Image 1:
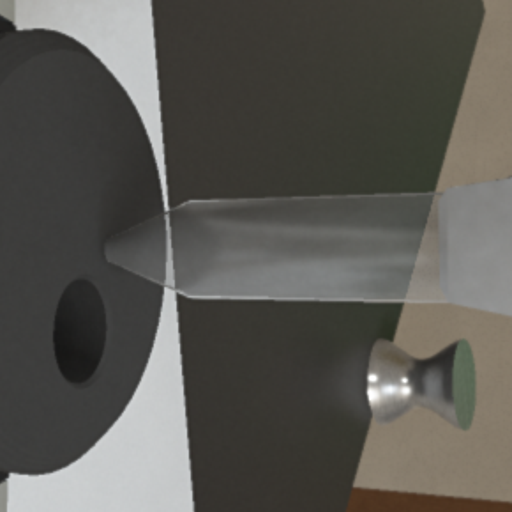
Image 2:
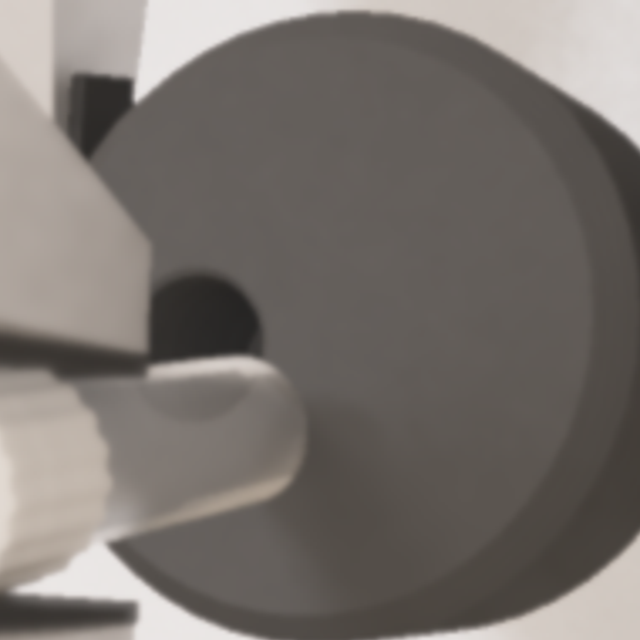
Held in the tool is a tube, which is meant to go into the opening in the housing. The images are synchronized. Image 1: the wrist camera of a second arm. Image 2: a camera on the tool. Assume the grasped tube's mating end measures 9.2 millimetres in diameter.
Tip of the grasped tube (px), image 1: (109, 249)
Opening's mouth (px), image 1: (84, 331)
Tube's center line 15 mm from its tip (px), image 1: (265, 248)
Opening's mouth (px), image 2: (191, 348)
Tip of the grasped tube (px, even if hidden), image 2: (289, 421)
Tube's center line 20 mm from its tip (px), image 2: (154, 446)
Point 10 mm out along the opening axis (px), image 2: (123, 337)
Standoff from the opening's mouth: 0.3 mm
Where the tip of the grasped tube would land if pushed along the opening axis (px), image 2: (291, 421)
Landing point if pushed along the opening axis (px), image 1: (106, 249)

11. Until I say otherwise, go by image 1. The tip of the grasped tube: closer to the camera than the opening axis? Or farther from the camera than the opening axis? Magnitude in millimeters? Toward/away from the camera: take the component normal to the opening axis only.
3.8 mm farther

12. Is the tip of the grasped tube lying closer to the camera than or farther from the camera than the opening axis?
Farther

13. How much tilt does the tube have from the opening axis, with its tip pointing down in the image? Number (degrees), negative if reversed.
+1

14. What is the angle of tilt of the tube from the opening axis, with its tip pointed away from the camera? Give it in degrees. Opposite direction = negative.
-7

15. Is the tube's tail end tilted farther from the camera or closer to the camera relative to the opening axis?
Farther

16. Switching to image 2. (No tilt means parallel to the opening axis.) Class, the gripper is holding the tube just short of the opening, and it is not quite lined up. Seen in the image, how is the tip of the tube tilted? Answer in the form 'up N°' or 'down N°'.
up 7°

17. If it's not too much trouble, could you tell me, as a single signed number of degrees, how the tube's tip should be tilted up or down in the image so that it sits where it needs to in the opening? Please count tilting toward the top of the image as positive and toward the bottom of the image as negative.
-7°
